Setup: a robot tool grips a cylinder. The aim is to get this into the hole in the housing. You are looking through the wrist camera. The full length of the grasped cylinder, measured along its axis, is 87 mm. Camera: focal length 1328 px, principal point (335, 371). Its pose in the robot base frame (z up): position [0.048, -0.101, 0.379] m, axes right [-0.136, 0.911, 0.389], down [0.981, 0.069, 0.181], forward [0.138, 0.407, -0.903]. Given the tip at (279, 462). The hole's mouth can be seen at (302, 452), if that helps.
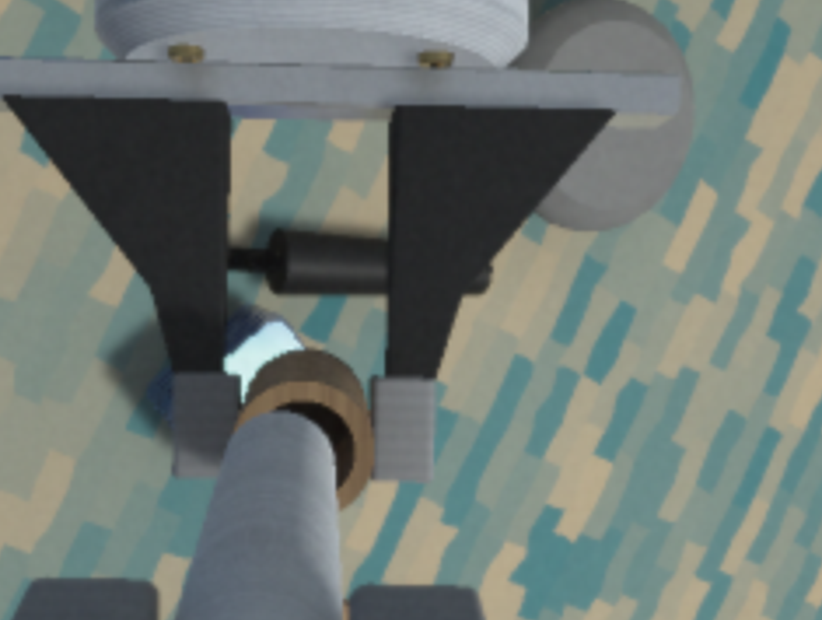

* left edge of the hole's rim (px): (250, 452)
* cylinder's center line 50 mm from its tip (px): (262, 600)
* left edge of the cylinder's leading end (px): (237, 462)
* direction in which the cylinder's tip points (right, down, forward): [-0.01, -0.17, 0.99]
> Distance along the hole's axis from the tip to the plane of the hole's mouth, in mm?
Can't tell exactly from nearly end-on: roughly 0 to 19 mm. A look from the side would help.
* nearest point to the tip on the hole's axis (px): (301, 478)
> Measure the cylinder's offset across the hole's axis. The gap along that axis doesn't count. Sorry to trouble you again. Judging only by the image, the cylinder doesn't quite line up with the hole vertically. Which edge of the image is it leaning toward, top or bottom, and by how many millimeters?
Top, 1.9 mm
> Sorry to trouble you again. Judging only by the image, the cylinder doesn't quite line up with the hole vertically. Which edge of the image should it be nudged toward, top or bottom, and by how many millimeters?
Bottom, 1.9 mm
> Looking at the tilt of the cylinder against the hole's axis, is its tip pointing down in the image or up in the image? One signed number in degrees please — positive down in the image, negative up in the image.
0
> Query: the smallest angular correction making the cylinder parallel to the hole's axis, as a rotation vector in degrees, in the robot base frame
[0, 0, 0]
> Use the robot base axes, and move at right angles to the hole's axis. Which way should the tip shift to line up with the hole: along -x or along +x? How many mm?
+x, 1.6 mm
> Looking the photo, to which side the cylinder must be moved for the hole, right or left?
Right
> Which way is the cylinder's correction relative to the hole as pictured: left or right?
Right
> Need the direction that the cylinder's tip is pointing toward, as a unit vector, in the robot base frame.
[-0.02, 0.38, -0.93]
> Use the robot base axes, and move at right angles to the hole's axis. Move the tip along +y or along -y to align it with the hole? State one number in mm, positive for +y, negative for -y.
2.7
